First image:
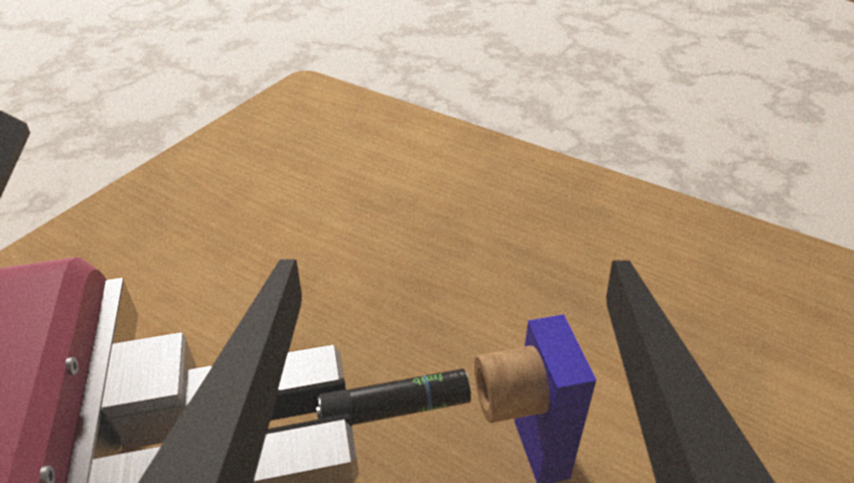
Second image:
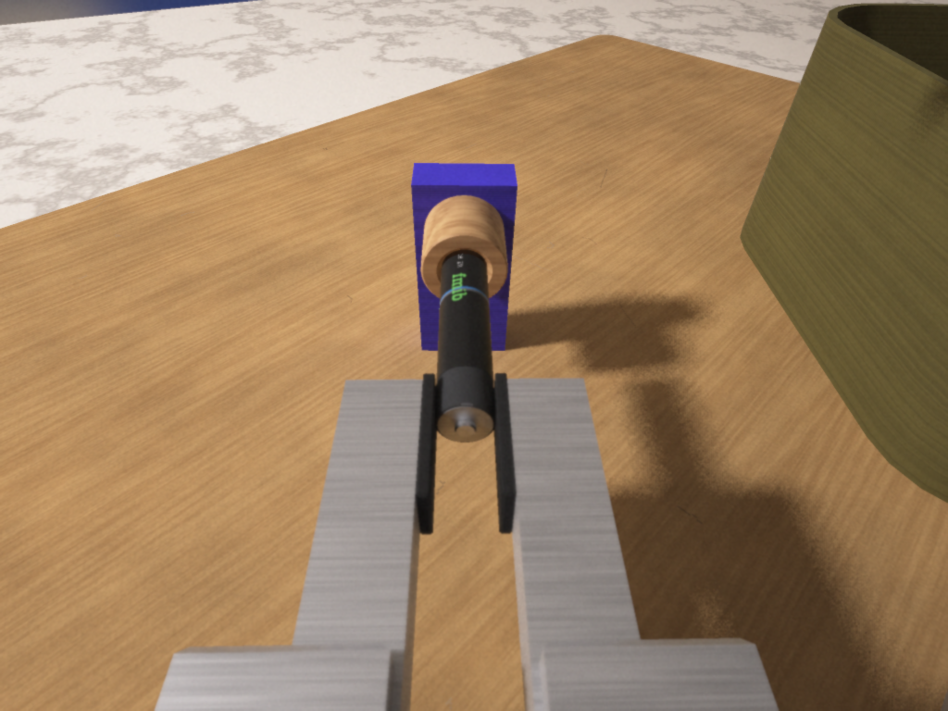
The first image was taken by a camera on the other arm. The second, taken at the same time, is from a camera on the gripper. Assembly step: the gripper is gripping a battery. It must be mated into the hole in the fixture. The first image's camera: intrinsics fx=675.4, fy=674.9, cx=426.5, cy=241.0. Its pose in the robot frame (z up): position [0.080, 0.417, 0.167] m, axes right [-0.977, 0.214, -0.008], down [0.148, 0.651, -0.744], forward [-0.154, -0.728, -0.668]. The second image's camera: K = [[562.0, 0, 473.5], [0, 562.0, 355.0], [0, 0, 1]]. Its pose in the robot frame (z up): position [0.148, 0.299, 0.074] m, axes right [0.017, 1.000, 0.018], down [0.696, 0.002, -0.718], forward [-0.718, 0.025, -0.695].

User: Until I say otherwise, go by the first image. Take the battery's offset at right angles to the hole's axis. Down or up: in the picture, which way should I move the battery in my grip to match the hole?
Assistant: down
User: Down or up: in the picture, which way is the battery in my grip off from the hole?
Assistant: up
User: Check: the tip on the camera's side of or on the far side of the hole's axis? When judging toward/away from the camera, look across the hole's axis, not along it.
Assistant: camera's side
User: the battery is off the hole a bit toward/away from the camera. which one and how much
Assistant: toward, 2.7 mm
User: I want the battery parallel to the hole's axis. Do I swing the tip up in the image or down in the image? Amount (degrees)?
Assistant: 0°
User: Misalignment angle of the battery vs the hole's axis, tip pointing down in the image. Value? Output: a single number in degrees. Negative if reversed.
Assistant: 0
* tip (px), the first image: [467, 385]
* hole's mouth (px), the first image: [482, 389]
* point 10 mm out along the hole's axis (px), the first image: [451, 395]
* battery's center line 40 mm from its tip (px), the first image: [334, 410]
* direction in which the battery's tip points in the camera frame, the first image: [0.98, -0.15, 0.15]
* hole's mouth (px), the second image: [464, 271]
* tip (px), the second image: [464, 272]
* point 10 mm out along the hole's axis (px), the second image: [464, 298]
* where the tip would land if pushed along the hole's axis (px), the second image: [464, 259]
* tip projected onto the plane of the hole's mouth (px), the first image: [483, 382]
